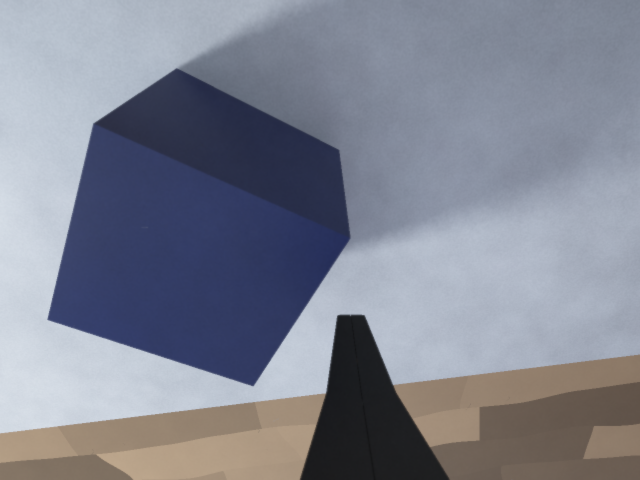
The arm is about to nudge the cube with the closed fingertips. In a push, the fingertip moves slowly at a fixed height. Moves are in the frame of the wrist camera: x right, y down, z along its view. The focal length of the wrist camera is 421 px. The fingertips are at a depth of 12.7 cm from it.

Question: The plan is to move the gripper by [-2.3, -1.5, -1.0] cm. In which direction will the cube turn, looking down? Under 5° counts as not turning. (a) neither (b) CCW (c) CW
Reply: b
